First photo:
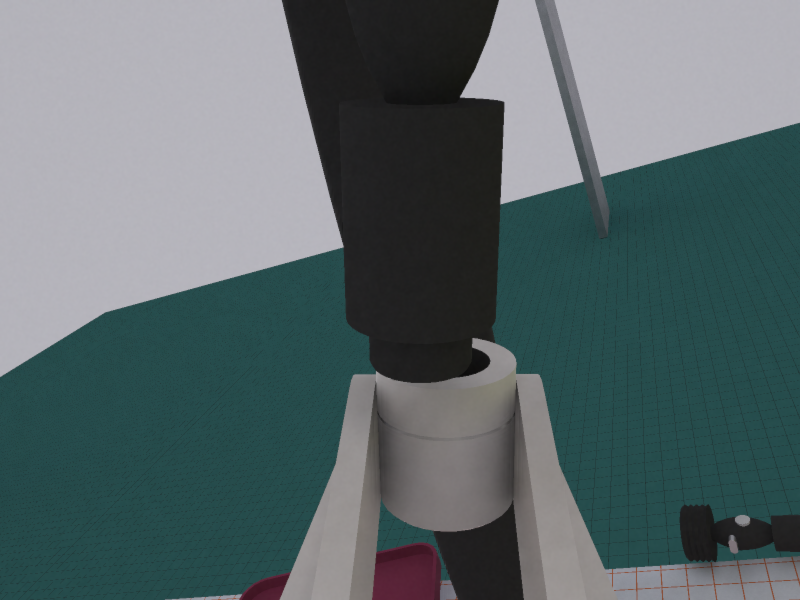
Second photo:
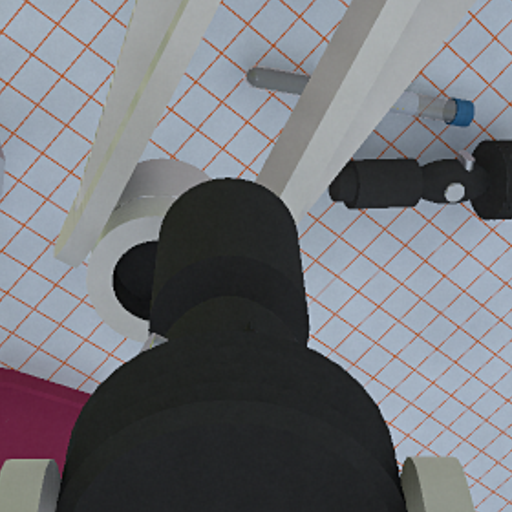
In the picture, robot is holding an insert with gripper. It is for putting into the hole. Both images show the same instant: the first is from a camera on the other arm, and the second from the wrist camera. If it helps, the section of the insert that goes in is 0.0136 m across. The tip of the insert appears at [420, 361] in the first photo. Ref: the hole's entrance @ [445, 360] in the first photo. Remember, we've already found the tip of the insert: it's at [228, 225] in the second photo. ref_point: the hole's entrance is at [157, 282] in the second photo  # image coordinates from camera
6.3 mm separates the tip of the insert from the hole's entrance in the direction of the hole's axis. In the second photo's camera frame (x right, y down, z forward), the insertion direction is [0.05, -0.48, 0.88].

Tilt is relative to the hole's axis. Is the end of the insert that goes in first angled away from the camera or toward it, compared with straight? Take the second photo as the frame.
away

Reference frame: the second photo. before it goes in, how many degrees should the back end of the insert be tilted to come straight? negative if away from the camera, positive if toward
-2.3°

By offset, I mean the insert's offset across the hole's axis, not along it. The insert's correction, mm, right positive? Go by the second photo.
-10 mm

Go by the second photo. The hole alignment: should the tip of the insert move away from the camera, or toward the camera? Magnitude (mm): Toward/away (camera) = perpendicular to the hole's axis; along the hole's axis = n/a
13 mm away
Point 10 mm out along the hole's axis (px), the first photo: [444, 299]
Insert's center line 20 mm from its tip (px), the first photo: [421, 215]
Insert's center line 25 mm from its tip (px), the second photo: [228, 299]
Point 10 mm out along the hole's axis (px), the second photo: [155, 312]
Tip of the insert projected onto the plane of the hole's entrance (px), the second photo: [227, 208]
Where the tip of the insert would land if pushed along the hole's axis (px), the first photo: [421, 404]

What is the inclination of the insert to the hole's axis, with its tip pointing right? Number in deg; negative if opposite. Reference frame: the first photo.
-1.3
